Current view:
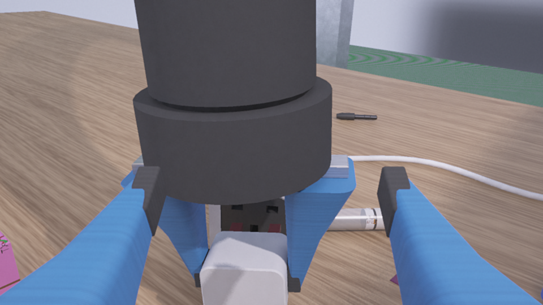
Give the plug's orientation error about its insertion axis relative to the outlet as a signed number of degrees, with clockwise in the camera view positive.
-4°

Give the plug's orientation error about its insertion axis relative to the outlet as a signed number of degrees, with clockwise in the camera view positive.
-4°

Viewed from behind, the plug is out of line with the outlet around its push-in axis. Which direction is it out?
Counterclockwise

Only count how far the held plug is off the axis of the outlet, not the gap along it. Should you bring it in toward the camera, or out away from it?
Out away from it

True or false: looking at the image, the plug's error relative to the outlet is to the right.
True

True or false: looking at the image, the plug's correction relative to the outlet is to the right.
False
